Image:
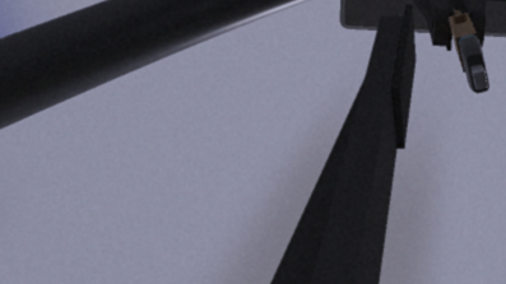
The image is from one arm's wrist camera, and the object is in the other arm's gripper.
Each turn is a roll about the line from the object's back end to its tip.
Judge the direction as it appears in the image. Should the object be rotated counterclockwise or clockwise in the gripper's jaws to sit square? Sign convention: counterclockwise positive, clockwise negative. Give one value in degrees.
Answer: -16.1
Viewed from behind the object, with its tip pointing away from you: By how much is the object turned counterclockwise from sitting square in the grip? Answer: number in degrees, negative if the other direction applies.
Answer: -16.1
